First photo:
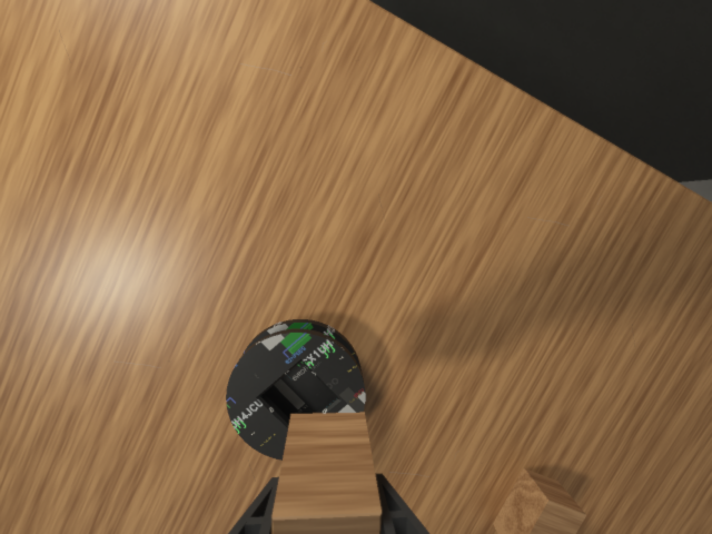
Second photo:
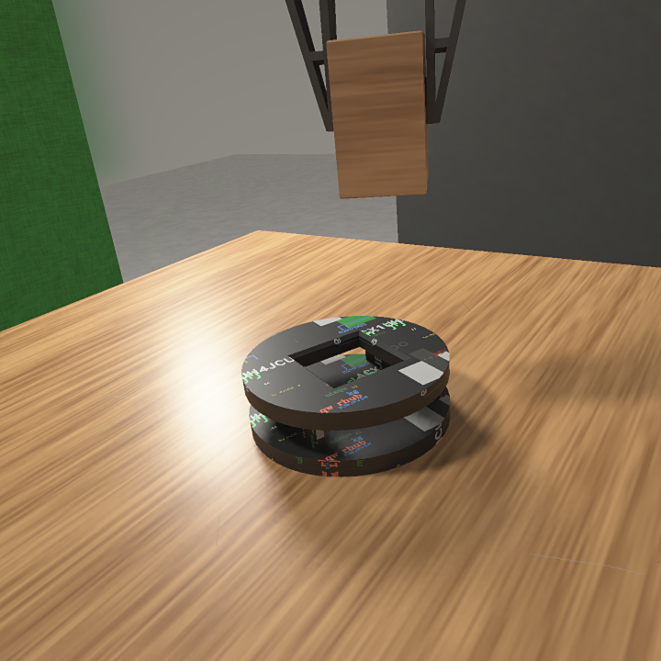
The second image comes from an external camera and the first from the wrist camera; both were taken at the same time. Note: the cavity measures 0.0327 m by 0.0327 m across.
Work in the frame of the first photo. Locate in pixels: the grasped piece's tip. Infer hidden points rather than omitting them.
[327, 445]
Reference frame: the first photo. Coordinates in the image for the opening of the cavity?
[299, 399]
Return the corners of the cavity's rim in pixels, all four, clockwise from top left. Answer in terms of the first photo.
[259, 397], [301, 362], [337, 400], [297, 434]
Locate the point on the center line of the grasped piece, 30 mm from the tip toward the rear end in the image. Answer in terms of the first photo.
[327, 504]
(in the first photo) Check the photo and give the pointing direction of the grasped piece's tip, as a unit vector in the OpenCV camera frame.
[-0.07, -0.16, 0.98]
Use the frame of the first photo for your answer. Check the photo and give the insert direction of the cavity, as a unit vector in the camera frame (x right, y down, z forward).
[-0.07, -0.15, 0.99]
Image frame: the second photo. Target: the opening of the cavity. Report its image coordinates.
[347, 356]
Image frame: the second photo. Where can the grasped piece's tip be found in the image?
[386, 187]
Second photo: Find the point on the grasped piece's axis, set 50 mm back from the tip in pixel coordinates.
[378, 37]
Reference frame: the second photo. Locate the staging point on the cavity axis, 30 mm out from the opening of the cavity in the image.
[341, 286]
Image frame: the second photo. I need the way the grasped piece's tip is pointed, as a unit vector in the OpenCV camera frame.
[0.09, 0.90, 0.42]
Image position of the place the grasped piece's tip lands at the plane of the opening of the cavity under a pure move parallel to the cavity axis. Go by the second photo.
[394, 341]
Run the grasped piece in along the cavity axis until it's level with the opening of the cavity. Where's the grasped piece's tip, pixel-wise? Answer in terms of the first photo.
[328, 376]
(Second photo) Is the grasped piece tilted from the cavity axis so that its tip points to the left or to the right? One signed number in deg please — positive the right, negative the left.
0
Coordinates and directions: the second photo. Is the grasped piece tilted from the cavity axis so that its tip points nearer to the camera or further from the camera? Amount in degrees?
further, 1 deg
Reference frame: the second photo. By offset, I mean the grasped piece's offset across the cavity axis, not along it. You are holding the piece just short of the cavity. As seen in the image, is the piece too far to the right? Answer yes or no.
Yes
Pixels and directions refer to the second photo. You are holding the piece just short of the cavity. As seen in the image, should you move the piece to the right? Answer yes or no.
No
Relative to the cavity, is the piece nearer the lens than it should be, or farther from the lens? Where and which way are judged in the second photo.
Farther
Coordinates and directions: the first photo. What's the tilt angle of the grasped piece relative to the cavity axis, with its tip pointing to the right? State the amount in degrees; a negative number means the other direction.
0
